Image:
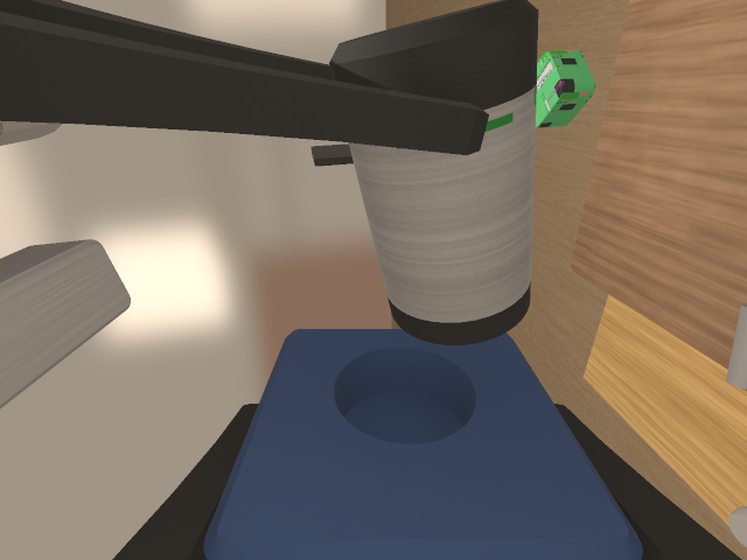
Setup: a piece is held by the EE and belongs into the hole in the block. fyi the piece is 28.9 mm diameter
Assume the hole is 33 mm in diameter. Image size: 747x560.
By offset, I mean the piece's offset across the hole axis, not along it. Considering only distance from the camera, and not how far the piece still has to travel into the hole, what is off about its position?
It is too far from the camera
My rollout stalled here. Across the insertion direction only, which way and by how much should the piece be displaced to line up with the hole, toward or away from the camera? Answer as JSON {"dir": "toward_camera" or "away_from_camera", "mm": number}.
{"dir": "toward_camera", "mm": 3.7}
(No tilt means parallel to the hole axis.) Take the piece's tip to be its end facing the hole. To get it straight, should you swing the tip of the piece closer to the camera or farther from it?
closer
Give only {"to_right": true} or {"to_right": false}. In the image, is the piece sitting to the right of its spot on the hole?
{"to_right": true}
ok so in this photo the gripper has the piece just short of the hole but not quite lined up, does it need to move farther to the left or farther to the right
farther to the left
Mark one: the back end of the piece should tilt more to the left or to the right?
right
